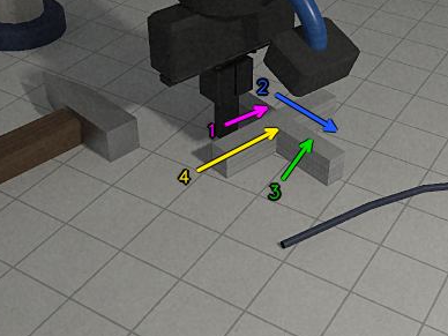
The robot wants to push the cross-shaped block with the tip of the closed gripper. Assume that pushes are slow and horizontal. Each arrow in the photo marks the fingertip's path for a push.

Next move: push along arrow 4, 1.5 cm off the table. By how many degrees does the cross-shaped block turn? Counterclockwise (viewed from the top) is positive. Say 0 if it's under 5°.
0
